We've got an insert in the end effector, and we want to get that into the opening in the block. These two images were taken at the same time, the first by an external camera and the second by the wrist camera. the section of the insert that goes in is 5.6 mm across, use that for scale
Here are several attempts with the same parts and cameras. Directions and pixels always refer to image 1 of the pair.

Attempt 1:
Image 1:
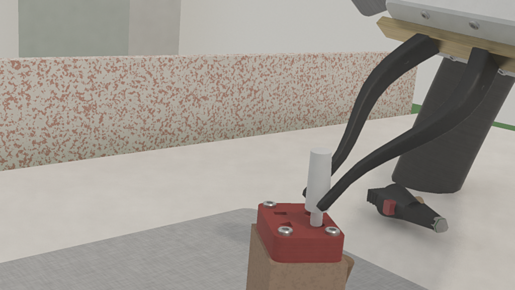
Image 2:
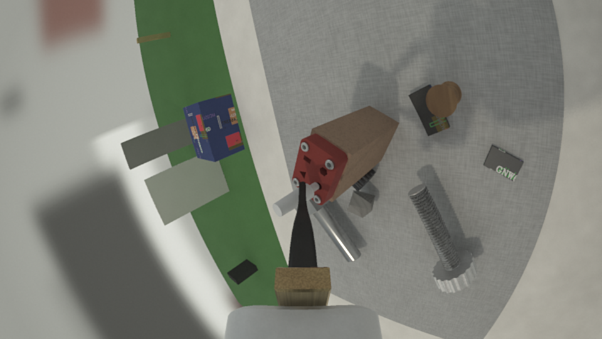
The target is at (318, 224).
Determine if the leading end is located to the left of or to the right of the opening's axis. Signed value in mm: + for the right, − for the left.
-1.2
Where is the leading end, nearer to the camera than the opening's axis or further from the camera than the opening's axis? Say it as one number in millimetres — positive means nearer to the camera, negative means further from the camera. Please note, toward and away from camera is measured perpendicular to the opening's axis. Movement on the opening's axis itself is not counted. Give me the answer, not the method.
+1.0
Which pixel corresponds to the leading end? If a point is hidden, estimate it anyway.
(316, 224)
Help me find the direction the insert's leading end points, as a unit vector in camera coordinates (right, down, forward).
[-0.03, 0.95, 0.32]

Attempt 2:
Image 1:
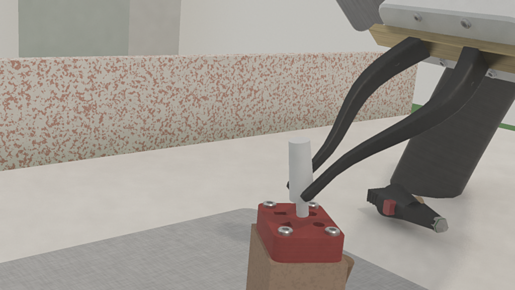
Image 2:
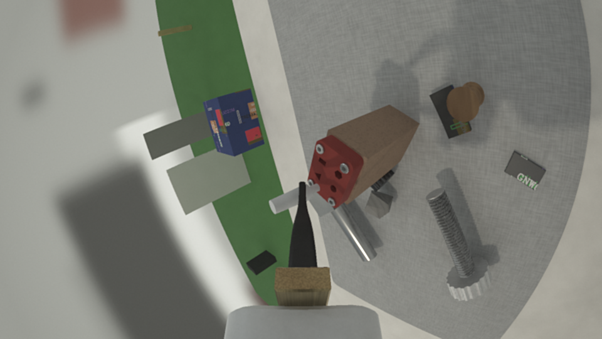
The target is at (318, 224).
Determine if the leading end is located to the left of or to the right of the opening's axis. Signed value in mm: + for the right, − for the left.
-7.8
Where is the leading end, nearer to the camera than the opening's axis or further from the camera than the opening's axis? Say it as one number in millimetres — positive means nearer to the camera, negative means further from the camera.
+5.7
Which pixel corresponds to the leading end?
(302, 215)
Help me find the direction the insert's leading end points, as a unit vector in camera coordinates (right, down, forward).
[0.06, 0.94, 0.32]

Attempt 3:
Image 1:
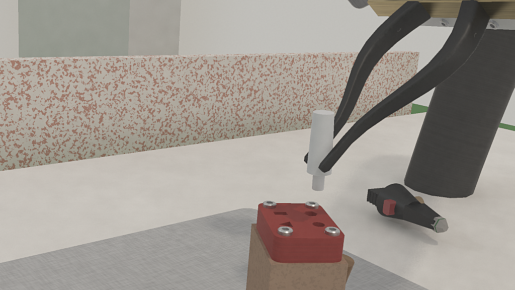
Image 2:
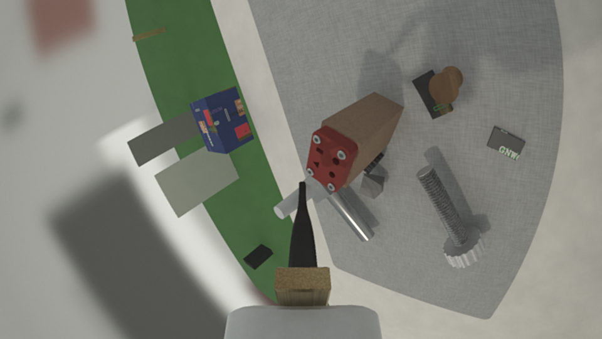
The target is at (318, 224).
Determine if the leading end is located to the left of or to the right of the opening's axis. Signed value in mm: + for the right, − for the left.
-2.2
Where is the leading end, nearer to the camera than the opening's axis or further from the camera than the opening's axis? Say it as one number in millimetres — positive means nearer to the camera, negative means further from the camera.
-0.1
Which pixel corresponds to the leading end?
(317, 189)
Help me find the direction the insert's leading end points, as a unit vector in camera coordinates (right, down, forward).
[-0.05, 0.96, 0.26]

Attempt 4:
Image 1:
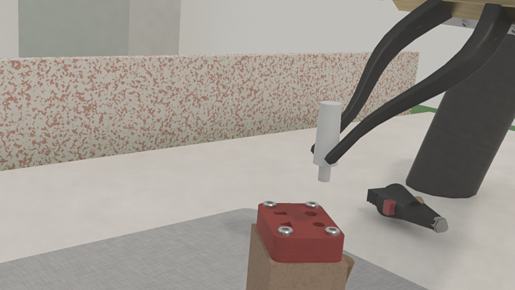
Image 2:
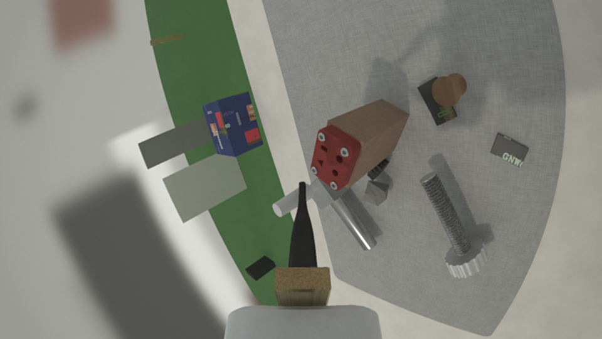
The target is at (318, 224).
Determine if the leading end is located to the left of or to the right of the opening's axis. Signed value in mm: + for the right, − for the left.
+0.1
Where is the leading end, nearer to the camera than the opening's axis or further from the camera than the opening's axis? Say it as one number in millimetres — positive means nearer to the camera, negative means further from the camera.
+0.1
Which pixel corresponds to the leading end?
(323, 180)
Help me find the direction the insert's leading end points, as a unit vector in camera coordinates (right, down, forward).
[-0.06, 0.96, 0.26]
